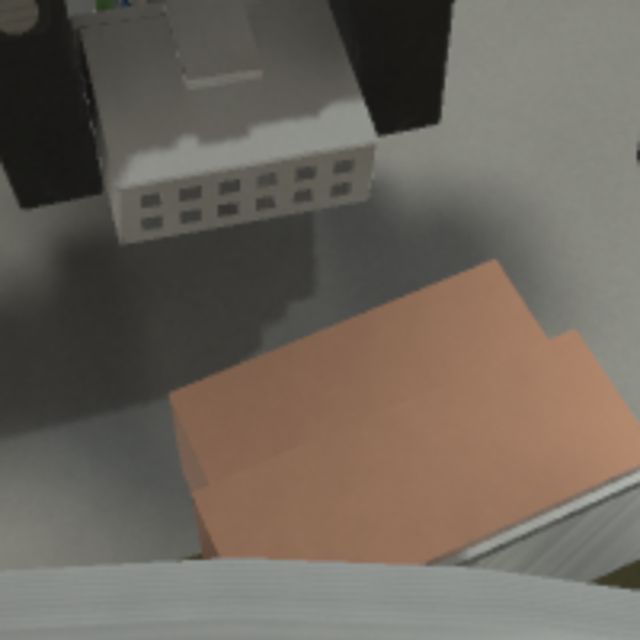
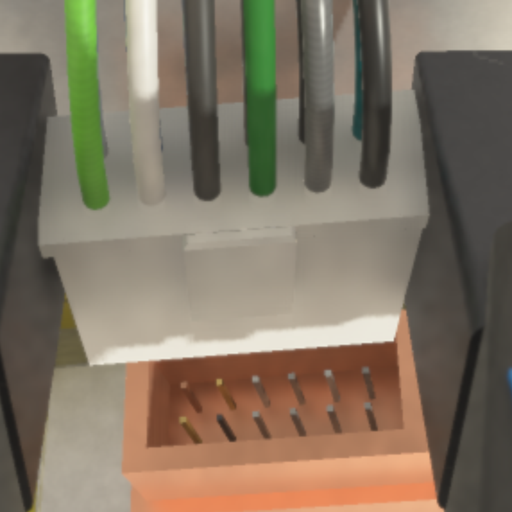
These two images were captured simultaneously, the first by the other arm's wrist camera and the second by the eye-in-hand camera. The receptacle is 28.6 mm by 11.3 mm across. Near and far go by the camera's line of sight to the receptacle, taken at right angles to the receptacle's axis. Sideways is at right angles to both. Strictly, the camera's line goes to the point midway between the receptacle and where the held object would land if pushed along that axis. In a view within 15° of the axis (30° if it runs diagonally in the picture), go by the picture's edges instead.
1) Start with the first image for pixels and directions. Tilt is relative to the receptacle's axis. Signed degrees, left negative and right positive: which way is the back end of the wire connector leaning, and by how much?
+10°
